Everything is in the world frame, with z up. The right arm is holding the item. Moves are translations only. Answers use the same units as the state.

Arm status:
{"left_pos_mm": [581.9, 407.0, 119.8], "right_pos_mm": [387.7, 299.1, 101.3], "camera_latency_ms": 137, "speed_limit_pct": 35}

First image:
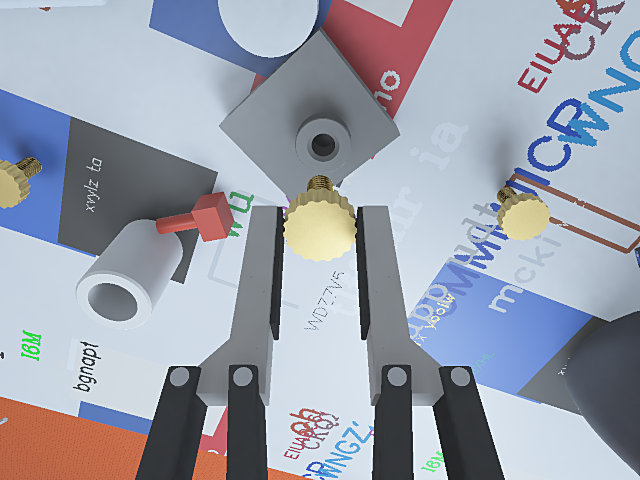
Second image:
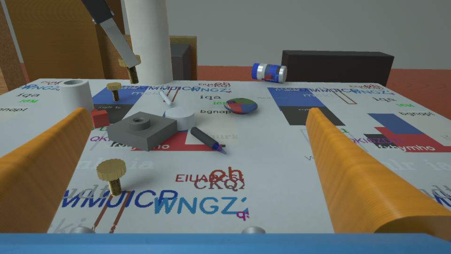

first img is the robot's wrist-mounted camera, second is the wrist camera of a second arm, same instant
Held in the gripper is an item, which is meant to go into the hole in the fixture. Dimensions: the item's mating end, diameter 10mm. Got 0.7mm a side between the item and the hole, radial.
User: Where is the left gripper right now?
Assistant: [581.9, 407.0, 119.8]
